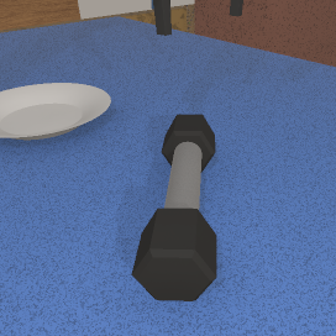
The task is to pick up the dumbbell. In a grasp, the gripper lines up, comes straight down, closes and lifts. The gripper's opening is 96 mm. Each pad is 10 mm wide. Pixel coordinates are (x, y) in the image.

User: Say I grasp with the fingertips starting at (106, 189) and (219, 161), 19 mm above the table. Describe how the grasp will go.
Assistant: It swings in the fingers, since they grip too far from its center of mass.
